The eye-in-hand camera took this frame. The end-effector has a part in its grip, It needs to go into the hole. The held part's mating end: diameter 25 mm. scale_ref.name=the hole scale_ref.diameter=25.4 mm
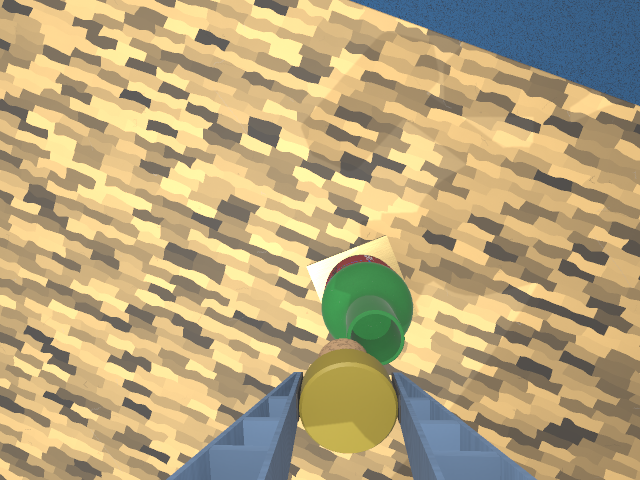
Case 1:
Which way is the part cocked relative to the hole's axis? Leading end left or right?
left

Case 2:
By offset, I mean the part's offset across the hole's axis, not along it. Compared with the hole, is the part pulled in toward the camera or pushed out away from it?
Pushed out

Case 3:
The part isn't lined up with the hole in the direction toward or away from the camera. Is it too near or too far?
Too far

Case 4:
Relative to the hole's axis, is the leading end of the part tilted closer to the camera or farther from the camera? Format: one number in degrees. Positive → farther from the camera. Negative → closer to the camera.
-4

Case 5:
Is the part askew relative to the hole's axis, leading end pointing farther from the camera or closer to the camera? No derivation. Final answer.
closer

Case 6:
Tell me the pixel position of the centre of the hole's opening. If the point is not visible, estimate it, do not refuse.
[375, 338]

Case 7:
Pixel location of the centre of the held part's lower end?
[343, 363]

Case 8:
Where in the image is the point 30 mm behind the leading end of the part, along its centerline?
[348, 409]

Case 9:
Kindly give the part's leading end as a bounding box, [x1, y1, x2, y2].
[317, 338, 369, 387]

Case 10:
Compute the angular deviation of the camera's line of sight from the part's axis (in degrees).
30°

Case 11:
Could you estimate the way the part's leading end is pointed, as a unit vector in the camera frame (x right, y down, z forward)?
[0.01, -0.12, 0.99]

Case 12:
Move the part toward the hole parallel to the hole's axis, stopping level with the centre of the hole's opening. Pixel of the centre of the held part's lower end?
[343, 346]

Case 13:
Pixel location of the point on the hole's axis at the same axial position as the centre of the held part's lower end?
[380, 353]
